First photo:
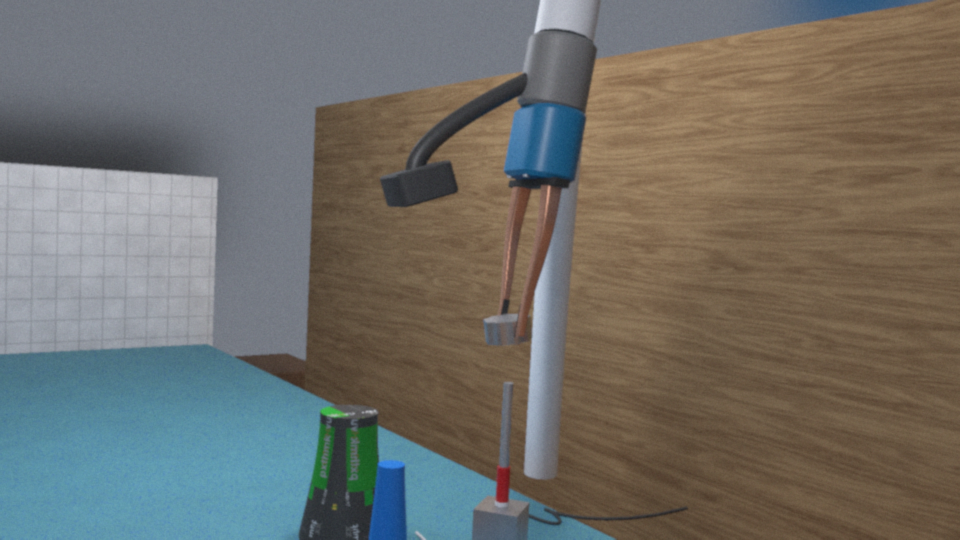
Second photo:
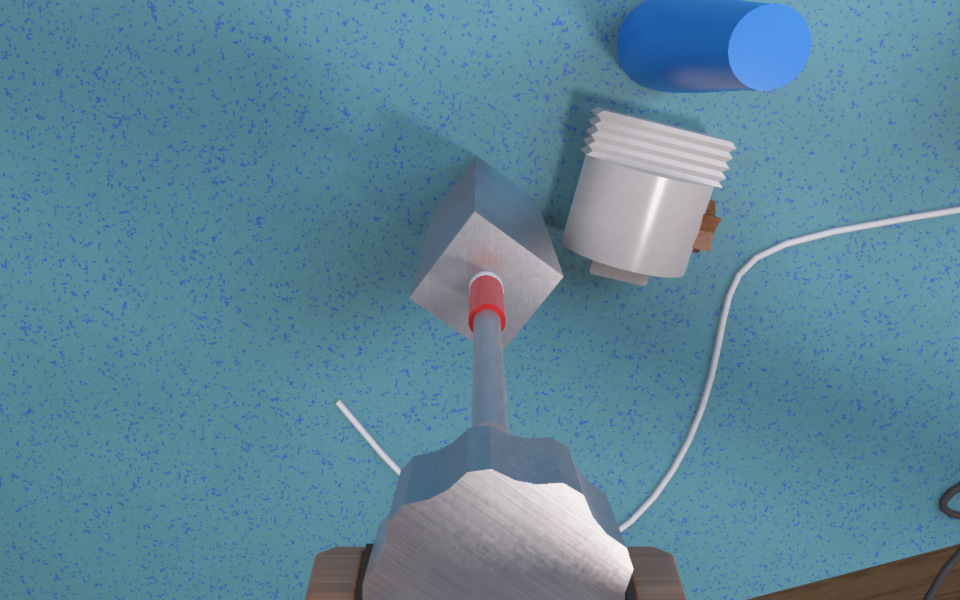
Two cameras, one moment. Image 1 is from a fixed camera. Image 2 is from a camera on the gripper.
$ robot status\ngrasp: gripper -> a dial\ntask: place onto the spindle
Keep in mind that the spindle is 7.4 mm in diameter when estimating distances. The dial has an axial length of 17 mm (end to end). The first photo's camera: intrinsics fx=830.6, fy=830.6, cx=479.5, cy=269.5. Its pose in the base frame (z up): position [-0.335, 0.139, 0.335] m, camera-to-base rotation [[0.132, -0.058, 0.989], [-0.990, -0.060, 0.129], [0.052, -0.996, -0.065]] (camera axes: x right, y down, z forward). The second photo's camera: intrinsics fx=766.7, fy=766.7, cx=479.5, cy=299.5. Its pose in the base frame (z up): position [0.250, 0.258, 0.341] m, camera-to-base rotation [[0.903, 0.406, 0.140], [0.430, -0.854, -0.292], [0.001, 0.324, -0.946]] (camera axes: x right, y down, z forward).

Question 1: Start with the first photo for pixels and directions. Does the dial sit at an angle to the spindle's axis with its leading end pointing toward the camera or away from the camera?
away

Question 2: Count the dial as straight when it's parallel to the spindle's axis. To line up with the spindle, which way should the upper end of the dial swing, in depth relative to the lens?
Away from the lens
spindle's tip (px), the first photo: [508, 382]
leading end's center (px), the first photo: [509, 340]
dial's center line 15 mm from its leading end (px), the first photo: [507, 320]
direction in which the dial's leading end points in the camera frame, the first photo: [0.10, 0.99, 0.11]
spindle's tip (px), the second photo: [490, 439]
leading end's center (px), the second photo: [496, 536]
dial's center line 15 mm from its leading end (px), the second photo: [498, 590]
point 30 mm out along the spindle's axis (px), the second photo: [492, 534]
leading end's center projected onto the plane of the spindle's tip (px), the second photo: [492, 432]
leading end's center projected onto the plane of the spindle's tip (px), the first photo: [506, 382]

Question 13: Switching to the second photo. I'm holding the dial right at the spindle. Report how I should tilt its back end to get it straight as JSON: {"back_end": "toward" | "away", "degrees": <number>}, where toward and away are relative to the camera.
{"back_end": "away", "degrees": 9}
